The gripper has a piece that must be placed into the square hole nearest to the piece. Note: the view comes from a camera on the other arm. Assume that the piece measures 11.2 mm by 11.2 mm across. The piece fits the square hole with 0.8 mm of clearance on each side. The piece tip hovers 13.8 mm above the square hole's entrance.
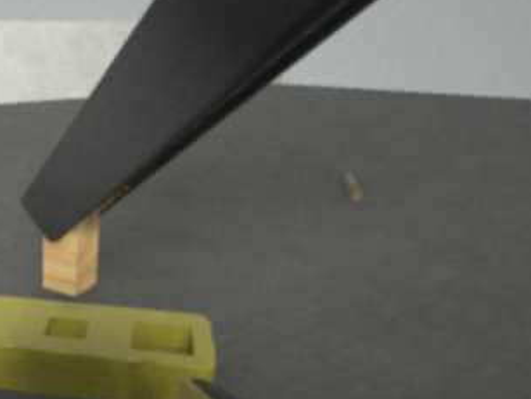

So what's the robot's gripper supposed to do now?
Roll the piece 25° counterclockwise, as seen from its back end. Then push it straight in.
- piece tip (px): (69, 287)
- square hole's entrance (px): (66, 327)
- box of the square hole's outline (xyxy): [43, 316, 89, 339]
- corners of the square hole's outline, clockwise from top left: (50, 316), (89, 320), (84, 339), (43, 335)
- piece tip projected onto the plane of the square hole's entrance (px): (67, 327)
